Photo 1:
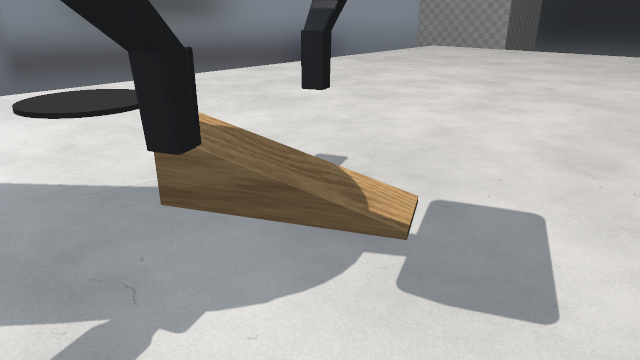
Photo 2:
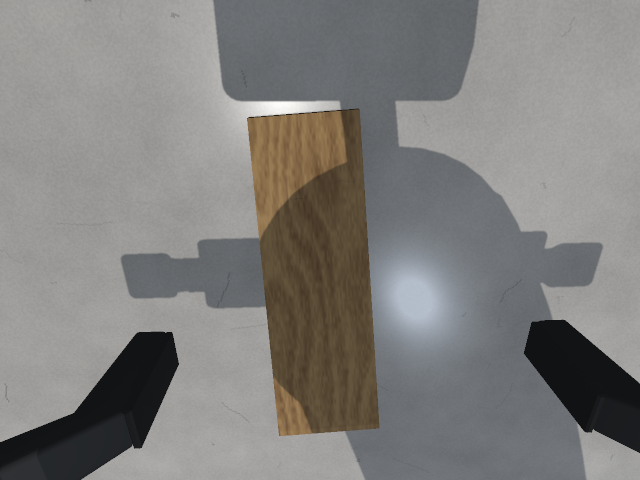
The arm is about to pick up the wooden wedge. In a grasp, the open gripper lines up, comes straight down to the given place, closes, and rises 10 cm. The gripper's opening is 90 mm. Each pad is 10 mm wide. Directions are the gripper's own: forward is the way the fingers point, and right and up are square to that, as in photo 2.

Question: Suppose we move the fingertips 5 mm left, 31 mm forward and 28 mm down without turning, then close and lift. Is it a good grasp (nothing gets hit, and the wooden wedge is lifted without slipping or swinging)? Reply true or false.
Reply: true
